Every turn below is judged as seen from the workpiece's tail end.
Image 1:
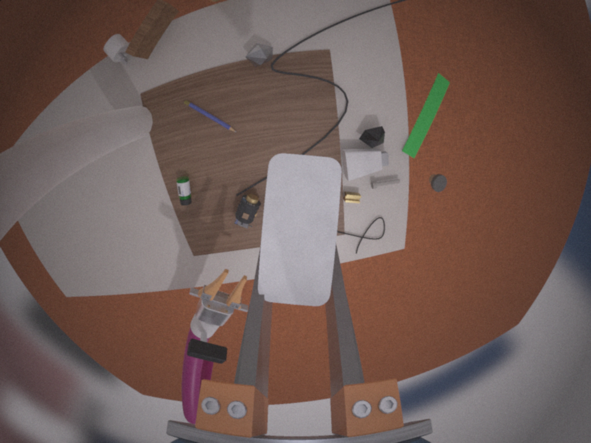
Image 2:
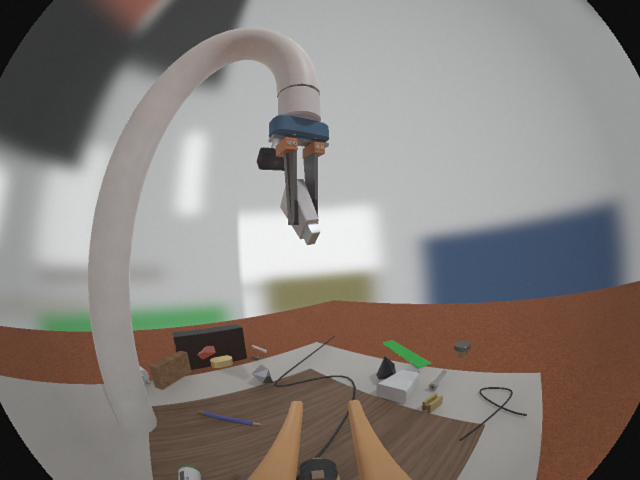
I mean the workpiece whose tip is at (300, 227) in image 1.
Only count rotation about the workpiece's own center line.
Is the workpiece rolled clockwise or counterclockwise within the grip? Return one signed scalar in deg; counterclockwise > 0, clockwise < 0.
-5
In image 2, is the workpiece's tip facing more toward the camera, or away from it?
Toward
